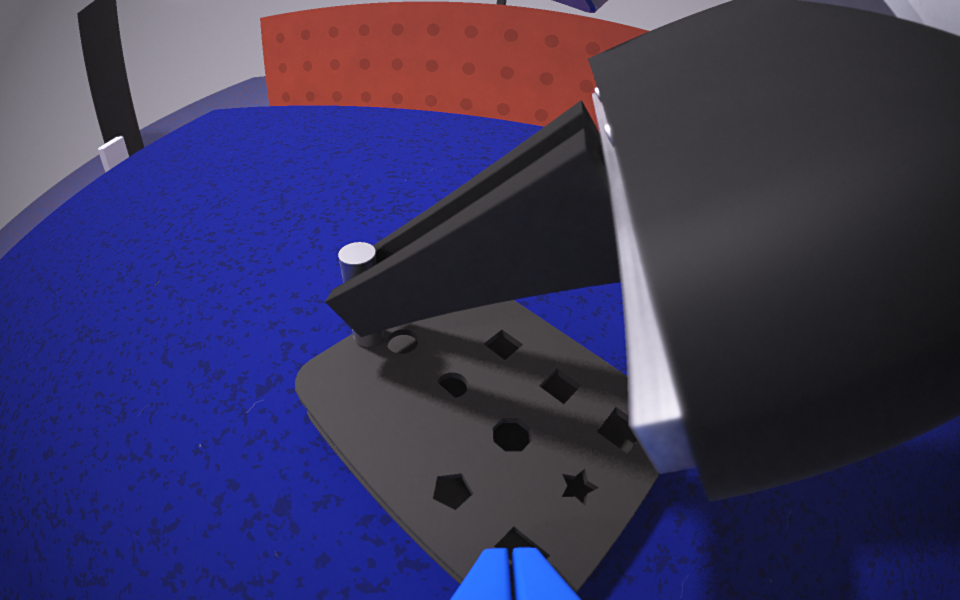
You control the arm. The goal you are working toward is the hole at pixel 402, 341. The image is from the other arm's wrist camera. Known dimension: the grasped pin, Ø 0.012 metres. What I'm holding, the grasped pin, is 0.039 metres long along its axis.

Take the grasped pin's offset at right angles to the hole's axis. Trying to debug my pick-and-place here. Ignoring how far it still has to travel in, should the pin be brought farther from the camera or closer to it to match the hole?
Closer

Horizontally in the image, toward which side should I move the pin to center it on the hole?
The right.

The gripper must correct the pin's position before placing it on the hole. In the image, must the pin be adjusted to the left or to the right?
To the right
